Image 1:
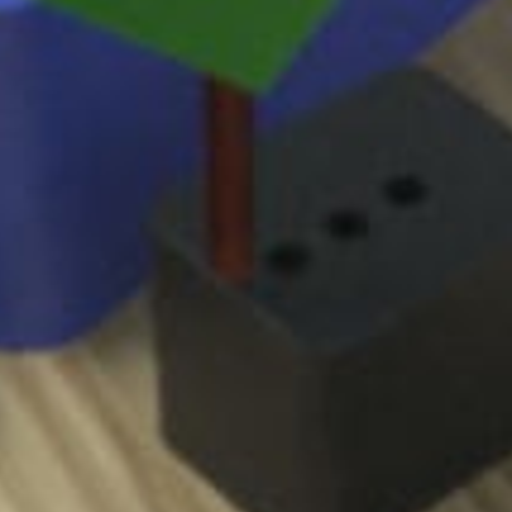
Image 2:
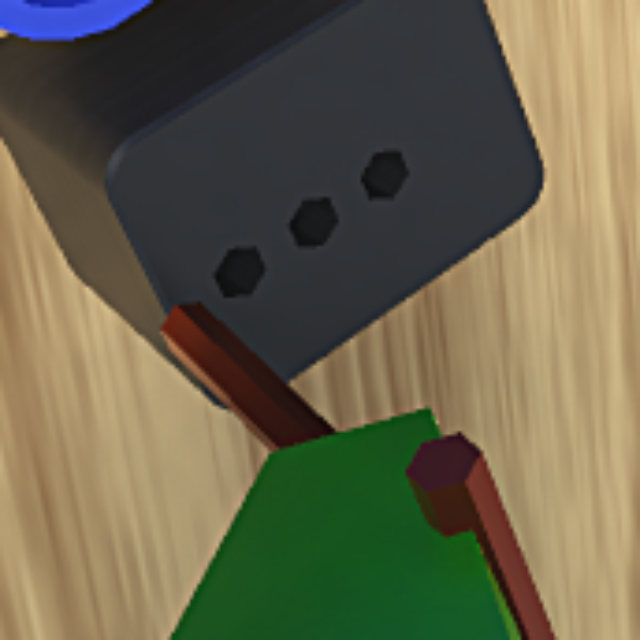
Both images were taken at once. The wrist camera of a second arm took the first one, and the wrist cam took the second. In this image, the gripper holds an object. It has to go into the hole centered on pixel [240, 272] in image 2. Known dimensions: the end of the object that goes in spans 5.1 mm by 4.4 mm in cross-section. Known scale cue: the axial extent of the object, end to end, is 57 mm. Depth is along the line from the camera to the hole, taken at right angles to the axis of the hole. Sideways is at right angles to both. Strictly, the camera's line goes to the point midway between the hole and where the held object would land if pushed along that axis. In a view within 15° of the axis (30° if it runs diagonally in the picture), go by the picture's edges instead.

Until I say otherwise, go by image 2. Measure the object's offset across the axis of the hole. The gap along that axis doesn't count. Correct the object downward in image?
No
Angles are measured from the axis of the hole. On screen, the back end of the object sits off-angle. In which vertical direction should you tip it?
Up
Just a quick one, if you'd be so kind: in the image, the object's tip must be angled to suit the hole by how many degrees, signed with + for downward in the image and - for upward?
+2°
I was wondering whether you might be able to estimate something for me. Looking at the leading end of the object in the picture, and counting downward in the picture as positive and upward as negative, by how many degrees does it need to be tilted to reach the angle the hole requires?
+2°
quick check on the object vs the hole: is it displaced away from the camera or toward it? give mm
toward the camera, 3 mm
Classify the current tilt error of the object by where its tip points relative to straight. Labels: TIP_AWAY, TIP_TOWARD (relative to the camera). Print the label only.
TIP_TOWARD
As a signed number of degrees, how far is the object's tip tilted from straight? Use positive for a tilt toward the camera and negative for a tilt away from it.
+2°
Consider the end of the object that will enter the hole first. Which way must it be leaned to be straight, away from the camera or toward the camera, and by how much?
Away from the camera, 2°
